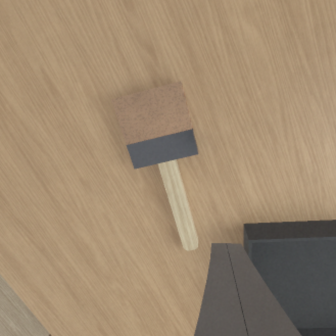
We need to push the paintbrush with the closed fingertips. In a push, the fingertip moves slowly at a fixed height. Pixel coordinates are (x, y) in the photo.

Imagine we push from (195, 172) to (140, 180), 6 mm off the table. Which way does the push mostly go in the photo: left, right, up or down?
left

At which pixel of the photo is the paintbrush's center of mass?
(165, 155)

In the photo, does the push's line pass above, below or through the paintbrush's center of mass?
Below it

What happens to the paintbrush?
It slides, and turns clockwise by about 35° (seen from above).
